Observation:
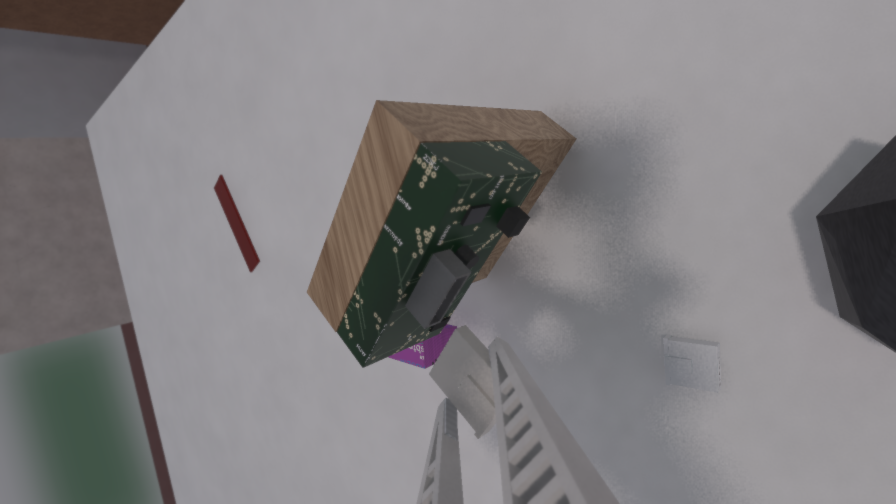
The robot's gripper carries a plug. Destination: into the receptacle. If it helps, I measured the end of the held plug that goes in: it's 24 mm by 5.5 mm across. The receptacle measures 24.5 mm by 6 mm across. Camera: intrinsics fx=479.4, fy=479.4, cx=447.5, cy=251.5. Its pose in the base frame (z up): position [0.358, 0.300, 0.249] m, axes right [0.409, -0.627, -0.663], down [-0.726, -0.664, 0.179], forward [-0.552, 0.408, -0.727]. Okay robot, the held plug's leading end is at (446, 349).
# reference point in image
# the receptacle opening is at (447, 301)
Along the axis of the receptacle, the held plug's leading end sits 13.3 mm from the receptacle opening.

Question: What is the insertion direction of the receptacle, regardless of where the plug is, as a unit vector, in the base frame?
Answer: [0.00, 1.00, 0.00]
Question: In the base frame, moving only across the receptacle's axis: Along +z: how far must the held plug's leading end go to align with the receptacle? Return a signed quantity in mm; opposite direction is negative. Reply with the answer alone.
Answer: -8
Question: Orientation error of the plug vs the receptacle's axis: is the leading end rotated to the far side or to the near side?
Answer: Far side
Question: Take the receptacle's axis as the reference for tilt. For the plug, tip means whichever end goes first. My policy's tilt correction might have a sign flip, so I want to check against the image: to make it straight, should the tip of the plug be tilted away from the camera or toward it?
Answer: The tip should be tilted toward the camera.
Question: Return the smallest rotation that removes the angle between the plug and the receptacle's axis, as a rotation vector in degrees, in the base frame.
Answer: [1, 0, -2]
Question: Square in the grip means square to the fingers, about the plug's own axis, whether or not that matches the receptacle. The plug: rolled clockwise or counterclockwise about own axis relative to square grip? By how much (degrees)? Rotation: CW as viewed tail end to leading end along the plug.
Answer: 17° counterclockwise
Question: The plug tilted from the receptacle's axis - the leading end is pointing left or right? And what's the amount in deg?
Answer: 1° left
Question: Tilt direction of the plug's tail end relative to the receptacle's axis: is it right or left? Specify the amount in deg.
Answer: 1° right
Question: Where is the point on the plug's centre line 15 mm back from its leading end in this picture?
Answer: (475, 383)
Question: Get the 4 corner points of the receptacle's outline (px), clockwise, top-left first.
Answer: (456, 279), (467, 275), (439, 321), (428, 325)
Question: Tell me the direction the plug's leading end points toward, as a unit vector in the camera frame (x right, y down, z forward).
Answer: [-0.63, -0.64, 0.44]
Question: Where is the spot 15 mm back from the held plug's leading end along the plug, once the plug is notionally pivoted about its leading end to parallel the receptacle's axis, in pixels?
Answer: (475, 384)
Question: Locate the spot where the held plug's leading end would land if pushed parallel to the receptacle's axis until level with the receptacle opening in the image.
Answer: (422, 321)
